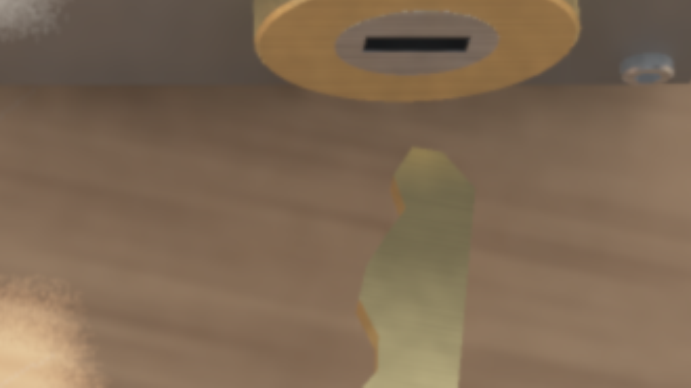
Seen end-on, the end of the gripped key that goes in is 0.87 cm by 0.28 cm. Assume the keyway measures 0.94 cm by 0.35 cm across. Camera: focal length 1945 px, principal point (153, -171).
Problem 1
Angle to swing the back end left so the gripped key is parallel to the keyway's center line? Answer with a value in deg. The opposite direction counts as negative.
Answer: -9

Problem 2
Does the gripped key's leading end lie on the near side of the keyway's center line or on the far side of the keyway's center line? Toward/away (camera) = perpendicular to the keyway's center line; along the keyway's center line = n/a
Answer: Near side

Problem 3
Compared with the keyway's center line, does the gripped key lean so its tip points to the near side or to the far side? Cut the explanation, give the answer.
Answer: Far side

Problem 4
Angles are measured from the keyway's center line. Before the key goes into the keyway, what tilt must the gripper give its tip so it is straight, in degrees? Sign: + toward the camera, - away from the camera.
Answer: +11°
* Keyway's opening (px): (416, 43)
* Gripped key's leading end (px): (425, 157)
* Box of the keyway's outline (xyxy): [362, 36, 471, 51]
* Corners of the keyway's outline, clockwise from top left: (365, 36), (471, 36), (466, 51), (362, 51)
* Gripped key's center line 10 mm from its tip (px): (414, 261)
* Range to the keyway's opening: 17.7 cm
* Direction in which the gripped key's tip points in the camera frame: [0.18, -0.76, 0.62]
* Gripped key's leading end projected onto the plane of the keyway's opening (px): (417, 40)
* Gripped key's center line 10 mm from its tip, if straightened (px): (433, 270)
